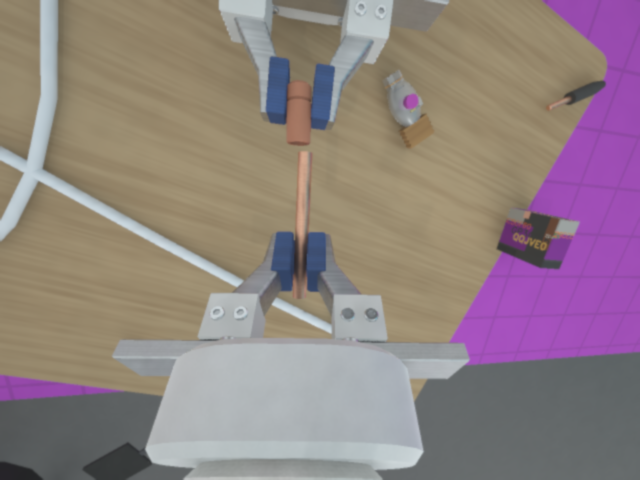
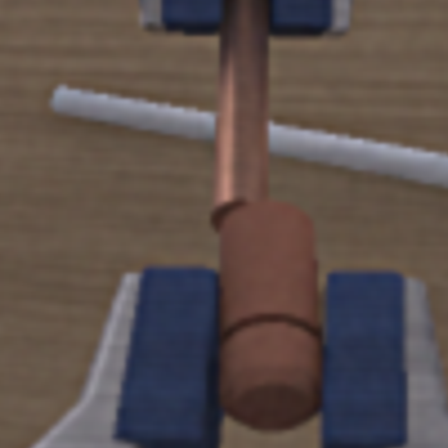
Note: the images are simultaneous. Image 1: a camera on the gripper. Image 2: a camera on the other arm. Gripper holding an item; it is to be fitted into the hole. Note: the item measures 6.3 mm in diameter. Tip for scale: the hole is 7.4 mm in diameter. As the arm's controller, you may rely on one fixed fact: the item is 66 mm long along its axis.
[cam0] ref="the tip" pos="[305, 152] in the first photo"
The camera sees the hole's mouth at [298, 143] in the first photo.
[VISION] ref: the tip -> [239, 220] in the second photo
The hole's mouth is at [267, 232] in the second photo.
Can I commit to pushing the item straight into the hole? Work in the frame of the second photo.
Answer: No. Move the item 3.0 mm right and 1.5 mm to the near side. Then guide it straight in.
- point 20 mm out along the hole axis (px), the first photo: [297, 190]
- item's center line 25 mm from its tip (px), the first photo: [302, 209]
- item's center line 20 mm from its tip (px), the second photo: [242, 108]
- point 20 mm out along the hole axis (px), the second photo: [263, 114]
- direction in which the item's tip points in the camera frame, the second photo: [0.05, 0.73, -0.68]
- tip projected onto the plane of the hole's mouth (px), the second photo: [240, 242]
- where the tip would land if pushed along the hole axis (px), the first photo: [305, 144]
